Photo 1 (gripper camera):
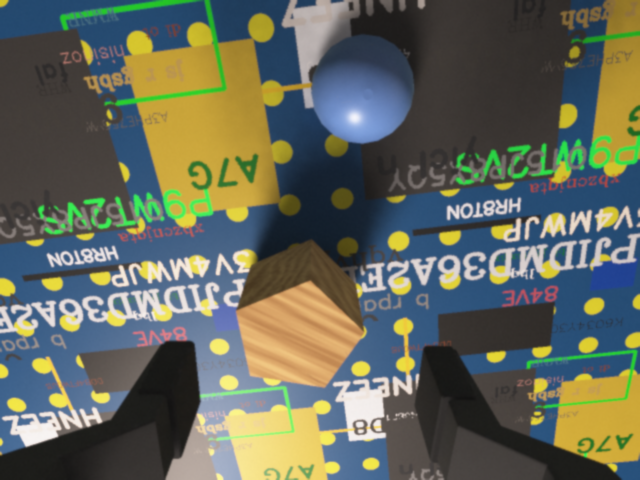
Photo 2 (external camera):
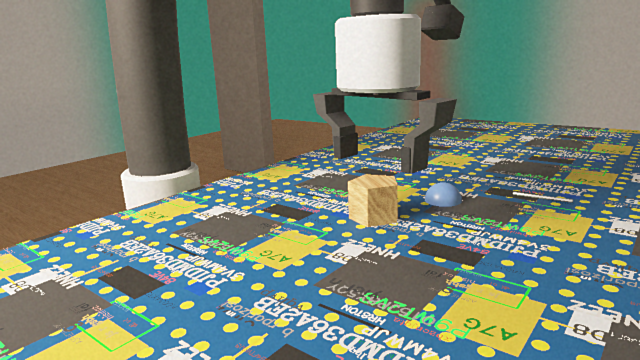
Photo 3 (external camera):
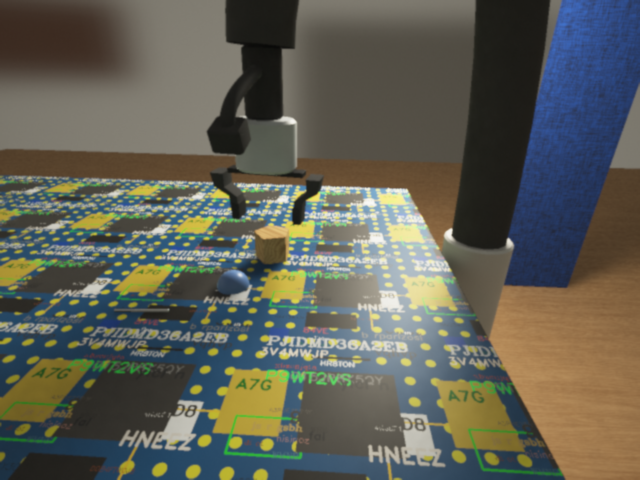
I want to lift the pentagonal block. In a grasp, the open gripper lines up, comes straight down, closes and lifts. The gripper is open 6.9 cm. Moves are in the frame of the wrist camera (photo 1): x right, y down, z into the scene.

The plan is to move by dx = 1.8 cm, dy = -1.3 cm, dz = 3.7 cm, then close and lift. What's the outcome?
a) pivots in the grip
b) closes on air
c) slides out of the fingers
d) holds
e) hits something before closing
e

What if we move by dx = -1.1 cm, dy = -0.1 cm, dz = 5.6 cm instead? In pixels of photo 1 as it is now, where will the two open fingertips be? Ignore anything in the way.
[209, 329] and [363, 332]
